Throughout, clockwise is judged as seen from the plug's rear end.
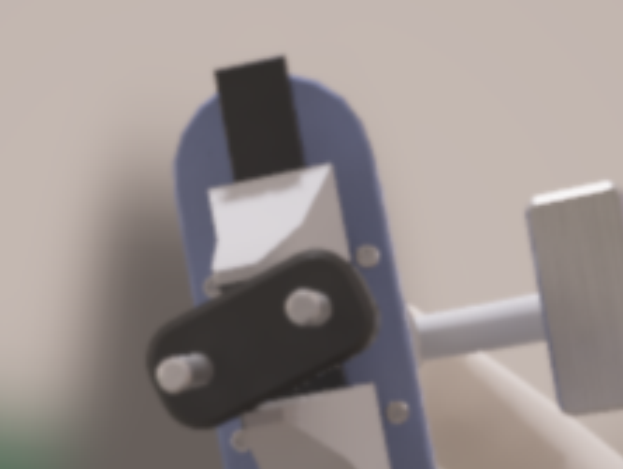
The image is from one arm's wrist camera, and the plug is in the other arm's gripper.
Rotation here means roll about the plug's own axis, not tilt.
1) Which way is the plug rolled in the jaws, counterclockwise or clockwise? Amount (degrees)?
clockwise, 17°
